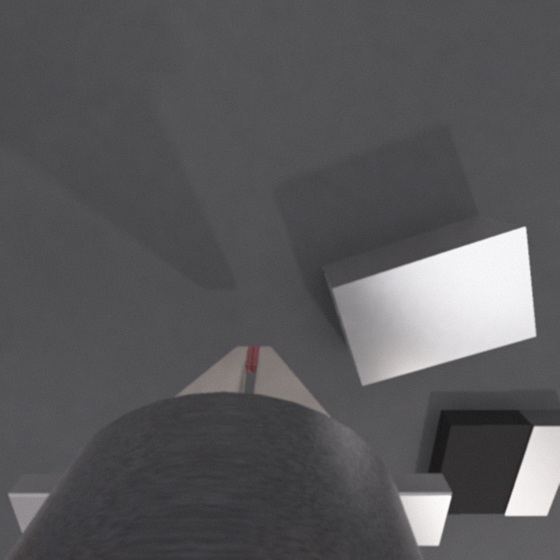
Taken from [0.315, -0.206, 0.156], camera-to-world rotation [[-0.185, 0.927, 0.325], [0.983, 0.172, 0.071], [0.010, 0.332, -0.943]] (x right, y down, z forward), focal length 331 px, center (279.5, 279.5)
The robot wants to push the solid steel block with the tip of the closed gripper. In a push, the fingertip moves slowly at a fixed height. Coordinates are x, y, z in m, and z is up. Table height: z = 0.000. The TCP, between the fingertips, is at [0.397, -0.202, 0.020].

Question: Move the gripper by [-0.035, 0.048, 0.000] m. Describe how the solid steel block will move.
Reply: It slides, and turns clockwise by about 10° (seen from above).

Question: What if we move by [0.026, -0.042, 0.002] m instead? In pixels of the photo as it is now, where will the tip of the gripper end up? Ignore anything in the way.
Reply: [158, 385]

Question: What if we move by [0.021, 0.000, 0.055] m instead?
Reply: [233, 492]
